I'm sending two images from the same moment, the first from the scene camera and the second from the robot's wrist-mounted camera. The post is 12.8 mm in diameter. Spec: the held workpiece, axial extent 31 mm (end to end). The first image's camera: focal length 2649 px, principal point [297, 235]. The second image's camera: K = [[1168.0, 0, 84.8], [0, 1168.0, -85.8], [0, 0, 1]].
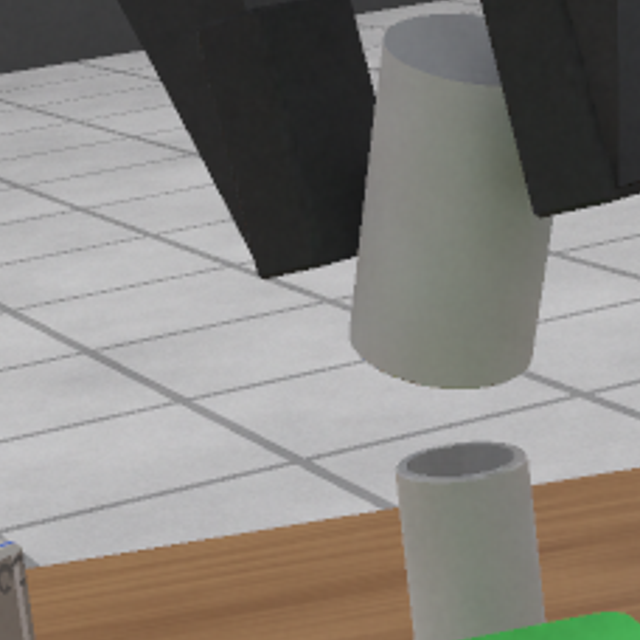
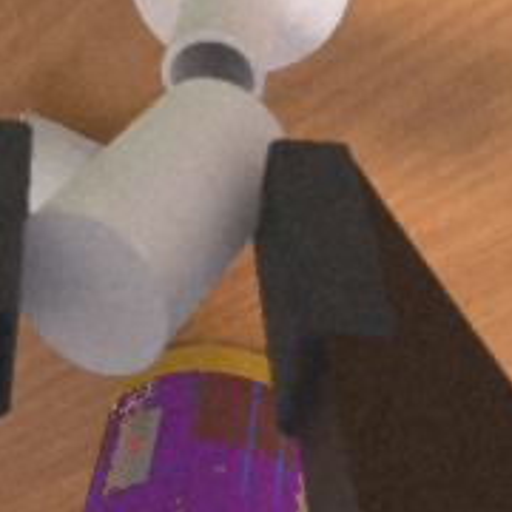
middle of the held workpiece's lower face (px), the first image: [440, 346]
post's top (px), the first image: [461, 460]
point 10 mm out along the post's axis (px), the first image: [449, 359]
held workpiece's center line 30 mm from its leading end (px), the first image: [479, 56]
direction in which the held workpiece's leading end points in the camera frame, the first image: [-0.10, 0.90, 0.42]
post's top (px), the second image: [211, 77]
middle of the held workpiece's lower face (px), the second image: [220, 147]
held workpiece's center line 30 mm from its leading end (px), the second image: [88, 289]
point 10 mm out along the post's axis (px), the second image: [200, 124]
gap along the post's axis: 10.5 mm
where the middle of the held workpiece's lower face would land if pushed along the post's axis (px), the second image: [231, 97]
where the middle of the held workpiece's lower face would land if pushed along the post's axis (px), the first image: [452, 450]
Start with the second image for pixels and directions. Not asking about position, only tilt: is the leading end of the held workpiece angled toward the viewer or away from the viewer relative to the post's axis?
away
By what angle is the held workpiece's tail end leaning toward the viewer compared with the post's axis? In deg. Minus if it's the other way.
3
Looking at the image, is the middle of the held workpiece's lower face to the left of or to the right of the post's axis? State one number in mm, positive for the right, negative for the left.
2.9
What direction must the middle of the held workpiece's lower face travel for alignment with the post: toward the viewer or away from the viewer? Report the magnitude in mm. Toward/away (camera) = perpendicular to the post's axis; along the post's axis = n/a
toward, 2.2 mm
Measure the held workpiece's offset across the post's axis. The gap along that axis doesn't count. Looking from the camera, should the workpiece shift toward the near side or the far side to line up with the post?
Near side
